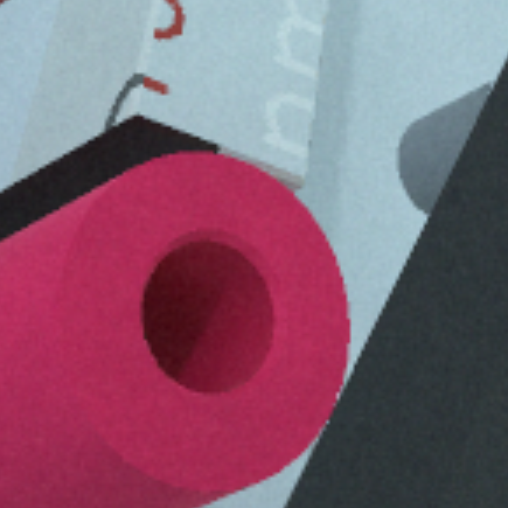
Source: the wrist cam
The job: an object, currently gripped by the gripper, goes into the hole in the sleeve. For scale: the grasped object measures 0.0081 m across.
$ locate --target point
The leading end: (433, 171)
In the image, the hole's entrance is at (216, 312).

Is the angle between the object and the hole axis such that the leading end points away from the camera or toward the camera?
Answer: Away
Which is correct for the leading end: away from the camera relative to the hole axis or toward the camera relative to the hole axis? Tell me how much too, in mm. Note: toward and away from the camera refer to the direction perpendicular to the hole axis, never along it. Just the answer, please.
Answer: Toward, 3.0 mm
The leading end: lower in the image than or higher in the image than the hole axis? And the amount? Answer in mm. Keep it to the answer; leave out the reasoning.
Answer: Higher, 2.3 mm
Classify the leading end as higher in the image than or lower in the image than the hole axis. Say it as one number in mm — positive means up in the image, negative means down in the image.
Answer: +2.3
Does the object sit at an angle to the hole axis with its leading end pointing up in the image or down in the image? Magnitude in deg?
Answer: 0 degrees
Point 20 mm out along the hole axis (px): (387, 228)
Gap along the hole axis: 29.0 mm
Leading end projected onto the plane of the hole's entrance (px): (177, 300)
